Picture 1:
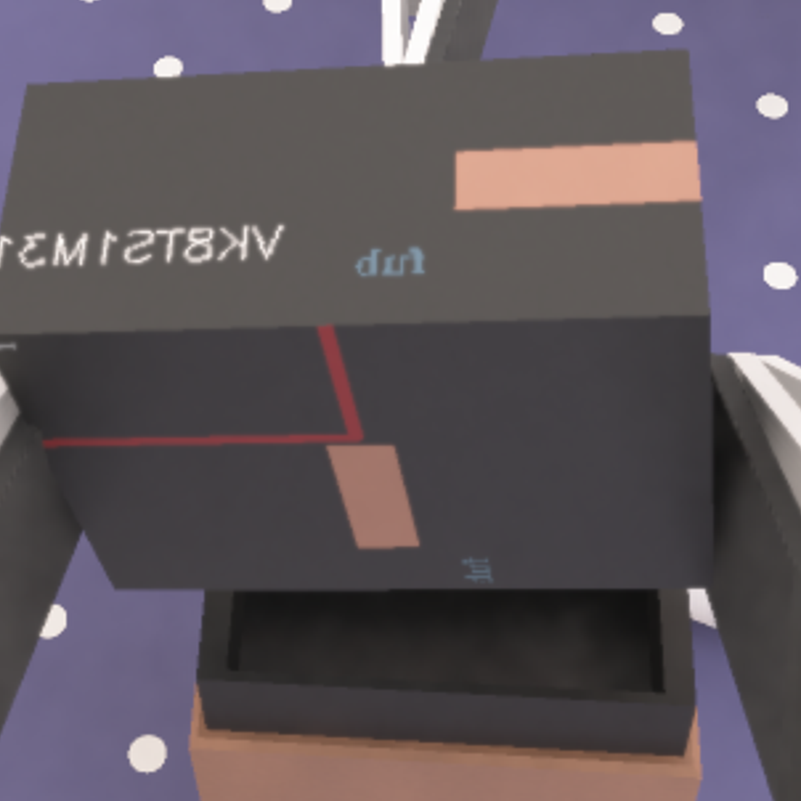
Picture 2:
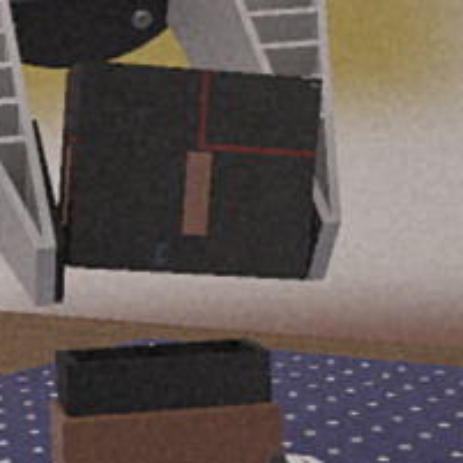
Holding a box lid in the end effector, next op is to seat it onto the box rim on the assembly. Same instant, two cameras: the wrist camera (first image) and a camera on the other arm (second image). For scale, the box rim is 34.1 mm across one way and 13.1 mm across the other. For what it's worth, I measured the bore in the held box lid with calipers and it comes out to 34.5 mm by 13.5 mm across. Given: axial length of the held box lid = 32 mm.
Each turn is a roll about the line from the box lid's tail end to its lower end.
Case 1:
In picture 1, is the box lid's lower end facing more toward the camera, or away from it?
Away
